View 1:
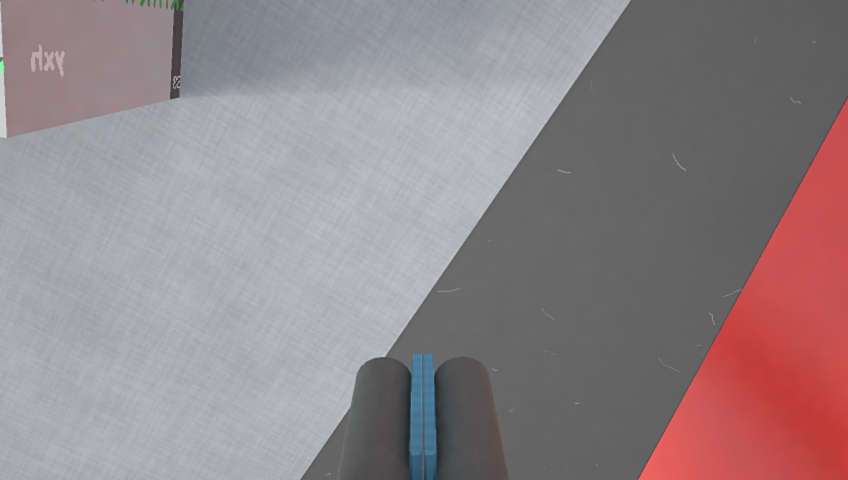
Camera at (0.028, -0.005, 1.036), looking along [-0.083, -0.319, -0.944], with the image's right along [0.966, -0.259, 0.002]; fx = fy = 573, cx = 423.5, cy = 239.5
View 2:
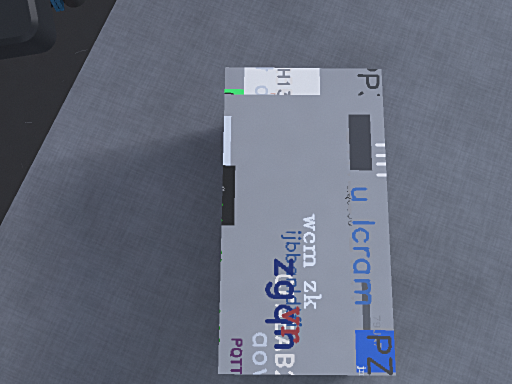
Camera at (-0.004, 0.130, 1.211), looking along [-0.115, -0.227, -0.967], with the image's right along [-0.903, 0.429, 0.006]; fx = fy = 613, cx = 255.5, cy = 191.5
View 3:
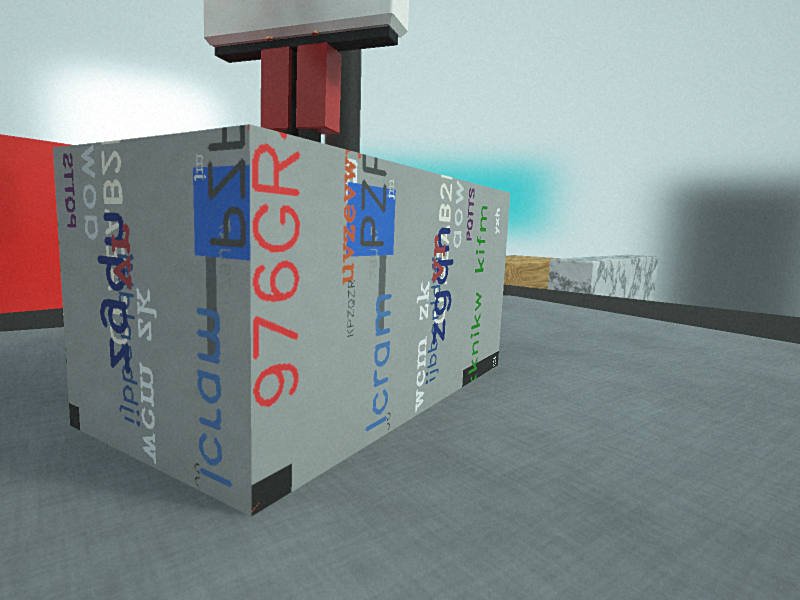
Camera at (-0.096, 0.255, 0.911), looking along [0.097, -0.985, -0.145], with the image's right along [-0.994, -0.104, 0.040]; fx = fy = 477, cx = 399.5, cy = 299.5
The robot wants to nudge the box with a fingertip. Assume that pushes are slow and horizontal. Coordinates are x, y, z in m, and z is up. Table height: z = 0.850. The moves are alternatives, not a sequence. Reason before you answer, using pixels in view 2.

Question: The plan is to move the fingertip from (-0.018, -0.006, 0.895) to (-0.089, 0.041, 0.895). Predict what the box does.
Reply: Center of mass: (298, 228)
Path: (169, 112) to (323, 132)
Looking along the push, its line passes 0.054 m left of the center of mass.
Pushing on the left turns it clockwise.
Answer: It slides, and turns clockwise by about 40° (seen from above).

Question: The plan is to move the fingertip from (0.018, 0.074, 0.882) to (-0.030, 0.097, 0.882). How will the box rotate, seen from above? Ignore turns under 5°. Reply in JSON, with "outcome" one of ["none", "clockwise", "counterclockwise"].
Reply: Center of mass: (298, 228)
Path: (169, 274) to (269, 275)
Looking along the push, its line passes 0.024 m right of the center of mass.
Pushing on the right turns it counterclockwise.
Answer: {"outcome": "counterclockwise"}
